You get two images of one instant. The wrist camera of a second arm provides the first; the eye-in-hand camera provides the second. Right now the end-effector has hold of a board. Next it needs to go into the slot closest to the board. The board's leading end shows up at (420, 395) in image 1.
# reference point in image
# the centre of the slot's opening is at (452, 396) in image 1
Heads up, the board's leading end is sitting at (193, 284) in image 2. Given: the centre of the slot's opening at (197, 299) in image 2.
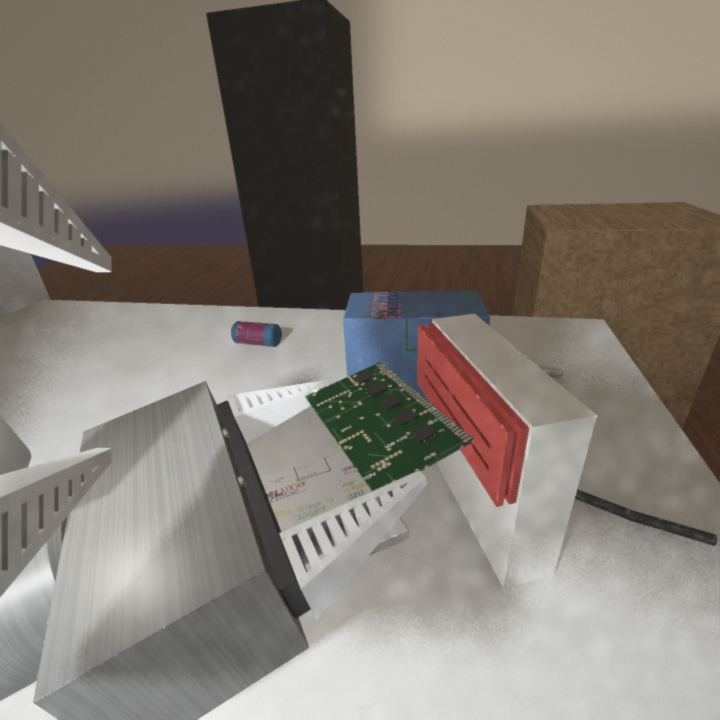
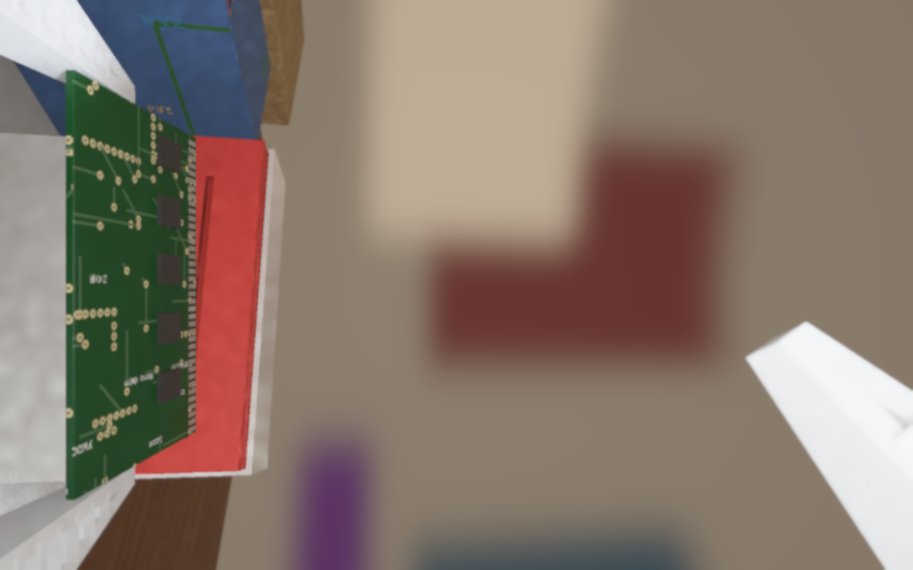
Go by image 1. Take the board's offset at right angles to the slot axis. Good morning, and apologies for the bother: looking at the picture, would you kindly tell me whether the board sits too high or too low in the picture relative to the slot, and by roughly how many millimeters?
Too high, by 2.9 mm

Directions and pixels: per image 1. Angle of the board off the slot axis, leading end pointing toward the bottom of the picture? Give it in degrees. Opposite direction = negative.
-16

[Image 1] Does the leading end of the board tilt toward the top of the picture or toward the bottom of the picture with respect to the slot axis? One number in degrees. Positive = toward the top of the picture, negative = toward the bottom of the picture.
+16

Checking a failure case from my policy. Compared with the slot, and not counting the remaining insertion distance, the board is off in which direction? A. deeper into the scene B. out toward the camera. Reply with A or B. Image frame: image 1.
B

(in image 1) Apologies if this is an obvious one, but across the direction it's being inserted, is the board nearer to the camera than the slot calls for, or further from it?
nearer

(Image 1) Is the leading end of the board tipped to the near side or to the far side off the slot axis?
far side

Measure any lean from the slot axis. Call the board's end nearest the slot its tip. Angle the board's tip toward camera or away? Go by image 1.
toward

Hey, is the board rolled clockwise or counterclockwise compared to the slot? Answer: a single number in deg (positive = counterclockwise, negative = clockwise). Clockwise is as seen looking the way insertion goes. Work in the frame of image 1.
0
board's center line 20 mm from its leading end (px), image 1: (384, 412)
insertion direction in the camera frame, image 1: [0.98, -0.14, 0.15]
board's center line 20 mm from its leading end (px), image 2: (151, 284)
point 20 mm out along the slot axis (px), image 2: (175, 282)
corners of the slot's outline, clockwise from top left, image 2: (205, 178), (214, 178), (188, 435), (178, 435)
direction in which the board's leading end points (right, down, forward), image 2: [0.00, 0.00, 1.00]
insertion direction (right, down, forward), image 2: [-0.16, 0.25, 0.95]
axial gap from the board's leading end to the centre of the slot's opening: 16.8 mm
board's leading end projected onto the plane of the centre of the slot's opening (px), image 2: (210, 298)
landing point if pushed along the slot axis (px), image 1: (453, 389)

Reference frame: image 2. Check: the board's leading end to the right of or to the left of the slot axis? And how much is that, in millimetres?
3.5 mm right

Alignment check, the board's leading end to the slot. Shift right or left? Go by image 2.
left
